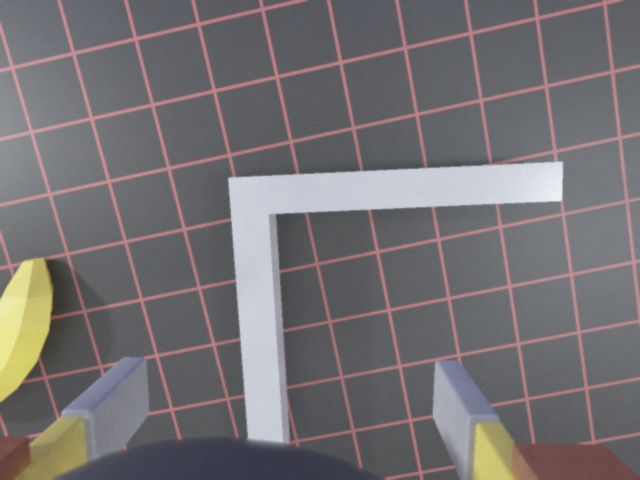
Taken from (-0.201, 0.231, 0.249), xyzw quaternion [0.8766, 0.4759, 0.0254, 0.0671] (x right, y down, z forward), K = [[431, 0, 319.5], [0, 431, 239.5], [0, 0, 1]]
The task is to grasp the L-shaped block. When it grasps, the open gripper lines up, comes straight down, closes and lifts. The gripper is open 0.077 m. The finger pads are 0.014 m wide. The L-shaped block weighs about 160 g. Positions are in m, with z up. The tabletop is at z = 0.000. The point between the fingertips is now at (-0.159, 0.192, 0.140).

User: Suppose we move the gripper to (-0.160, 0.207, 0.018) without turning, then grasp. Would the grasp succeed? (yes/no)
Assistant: no
